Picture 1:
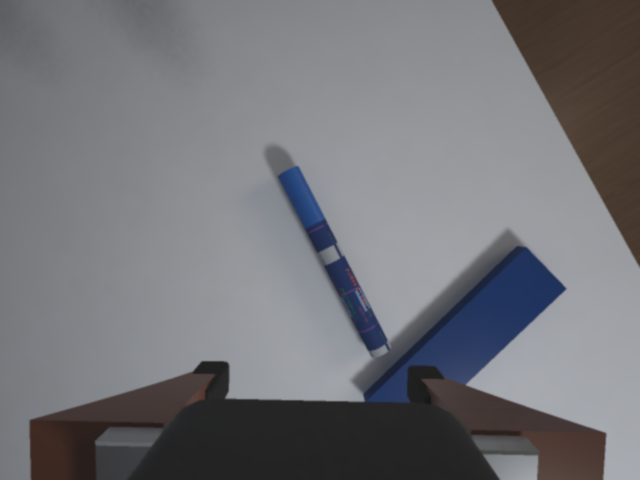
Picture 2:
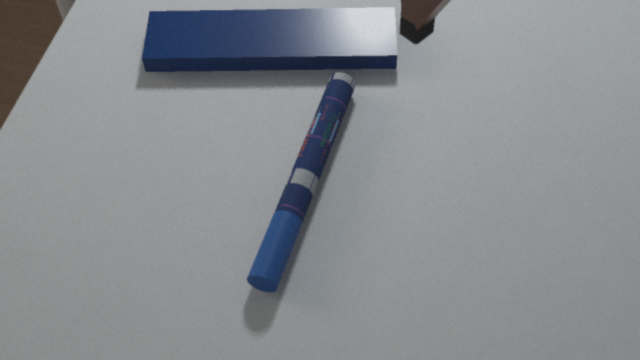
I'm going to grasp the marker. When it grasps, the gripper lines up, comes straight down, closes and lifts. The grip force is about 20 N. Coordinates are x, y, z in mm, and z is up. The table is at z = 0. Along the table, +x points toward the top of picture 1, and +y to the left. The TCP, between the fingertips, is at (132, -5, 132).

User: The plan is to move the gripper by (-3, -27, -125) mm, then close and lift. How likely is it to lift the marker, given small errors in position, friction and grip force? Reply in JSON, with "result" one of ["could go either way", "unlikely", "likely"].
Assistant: {"result": "could go either way"}
